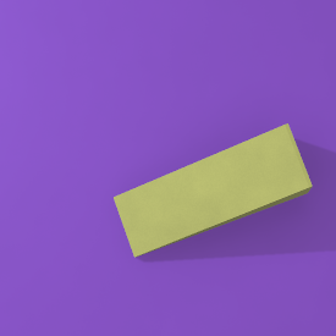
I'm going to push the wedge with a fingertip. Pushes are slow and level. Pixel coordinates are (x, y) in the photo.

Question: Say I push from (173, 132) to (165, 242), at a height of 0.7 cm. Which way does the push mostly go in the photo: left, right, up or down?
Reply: down

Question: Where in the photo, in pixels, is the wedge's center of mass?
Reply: (234, 184)

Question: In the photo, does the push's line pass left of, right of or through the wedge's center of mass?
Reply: Left of it

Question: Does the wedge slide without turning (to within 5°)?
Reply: No
